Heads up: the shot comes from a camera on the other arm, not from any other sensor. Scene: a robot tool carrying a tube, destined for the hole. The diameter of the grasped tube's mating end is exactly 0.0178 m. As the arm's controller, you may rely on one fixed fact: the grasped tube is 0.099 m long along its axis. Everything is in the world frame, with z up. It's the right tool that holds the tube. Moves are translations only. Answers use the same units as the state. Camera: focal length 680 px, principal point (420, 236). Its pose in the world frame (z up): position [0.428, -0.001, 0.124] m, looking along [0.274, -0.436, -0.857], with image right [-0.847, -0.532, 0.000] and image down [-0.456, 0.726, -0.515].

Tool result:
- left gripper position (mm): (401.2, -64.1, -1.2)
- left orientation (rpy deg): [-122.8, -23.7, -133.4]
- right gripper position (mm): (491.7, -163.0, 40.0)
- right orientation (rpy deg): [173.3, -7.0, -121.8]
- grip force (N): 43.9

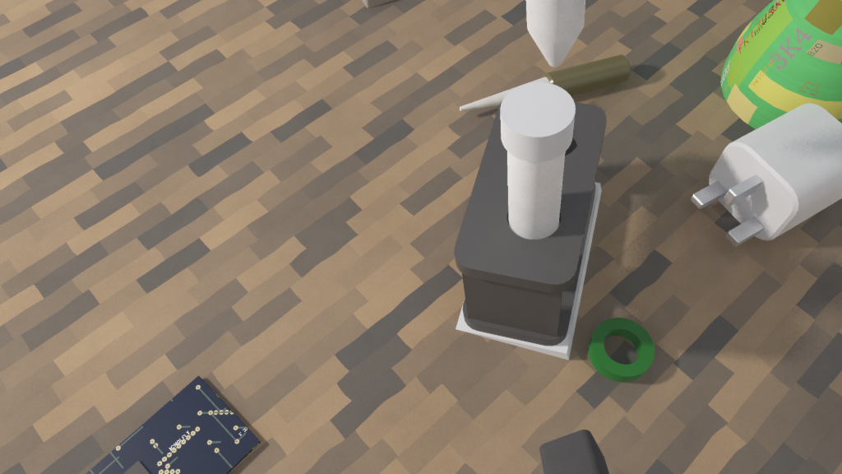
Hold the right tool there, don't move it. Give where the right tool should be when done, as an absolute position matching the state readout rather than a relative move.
(491.7, -163.0, 40.0)
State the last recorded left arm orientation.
[-122.8, -23.7, -133.4]
